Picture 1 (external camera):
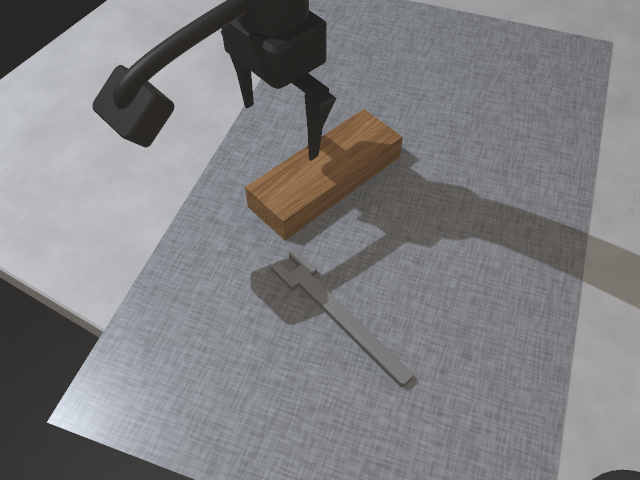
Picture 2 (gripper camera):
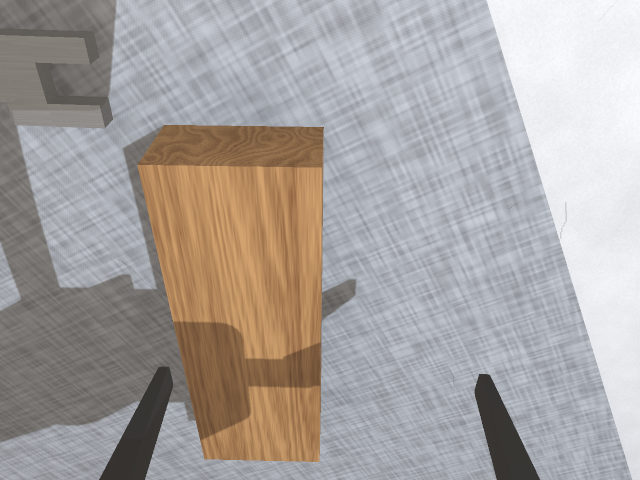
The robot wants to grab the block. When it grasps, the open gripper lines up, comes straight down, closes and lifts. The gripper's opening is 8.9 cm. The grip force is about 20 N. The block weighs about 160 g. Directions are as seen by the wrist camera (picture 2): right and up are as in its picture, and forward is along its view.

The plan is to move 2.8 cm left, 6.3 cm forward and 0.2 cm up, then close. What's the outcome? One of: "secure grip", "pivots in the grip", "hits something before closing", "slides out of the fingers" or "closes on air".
secure grip
